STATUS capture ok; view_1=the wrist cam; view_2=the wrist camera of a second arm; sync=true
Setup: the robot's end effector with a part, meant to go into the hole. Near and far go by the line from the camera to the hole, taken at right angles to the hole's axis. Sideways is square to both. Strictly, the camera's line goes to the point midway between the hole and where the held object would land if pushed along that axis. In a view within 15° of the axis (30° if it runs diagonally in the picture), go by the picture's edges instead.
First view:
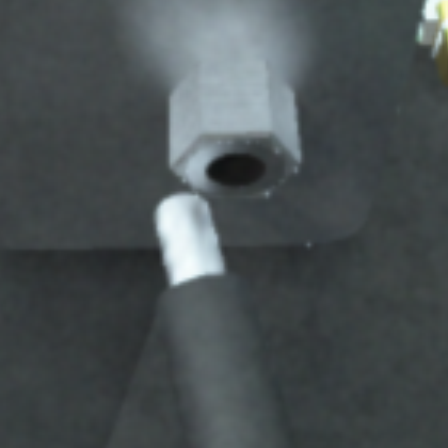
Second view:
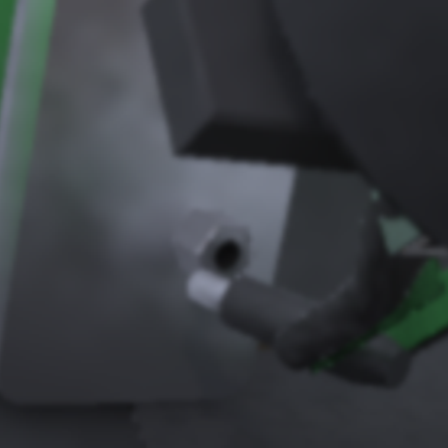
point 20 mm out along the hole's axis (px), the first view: (244, 365)
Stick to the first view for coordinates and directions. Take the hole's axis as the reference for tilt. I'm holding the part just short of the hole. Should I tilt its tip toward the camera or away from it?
Toward the camera.
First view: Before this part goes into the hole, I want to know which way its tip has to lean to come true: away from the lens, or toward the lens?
Toward the lens
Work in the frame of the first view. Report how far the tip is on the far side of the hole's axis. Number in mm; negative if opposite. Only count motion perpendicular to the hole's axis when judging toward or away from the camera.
5
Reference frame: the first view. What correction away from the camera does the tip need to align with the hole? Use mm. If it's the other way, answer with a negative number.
-5
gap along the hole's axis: 1 mm
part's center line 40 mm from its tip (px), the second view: (371, 358)
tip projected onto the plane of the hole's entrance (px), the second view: (194, 282)
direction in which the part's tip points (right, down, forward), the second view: [-0.53, -0.15, 0.83]
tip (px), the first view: (179, 204)
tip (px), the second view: (196, 283)
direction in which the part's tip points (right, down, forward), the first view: [-0.23, -0.75, 0.62]
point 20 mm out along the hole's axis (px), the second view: (290, 291)
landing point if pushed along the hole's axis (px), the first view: (179, 200)
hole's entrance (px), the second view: (227, 254)
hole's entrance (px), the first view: (235, 170)
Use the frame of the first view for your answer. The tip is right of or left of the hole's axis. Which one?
left
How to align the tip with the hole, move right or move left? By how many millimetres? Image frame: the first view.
right, 6 mm
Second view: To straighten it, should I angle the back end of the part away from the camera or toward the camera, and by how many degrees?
Toward the camera, 10 degrees
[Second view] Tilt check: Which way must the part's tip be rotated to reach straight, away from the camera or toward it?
The tip must be rotated 10° away from the camera.
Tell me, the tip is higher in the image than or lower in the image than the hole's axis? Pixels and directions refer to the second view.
lower
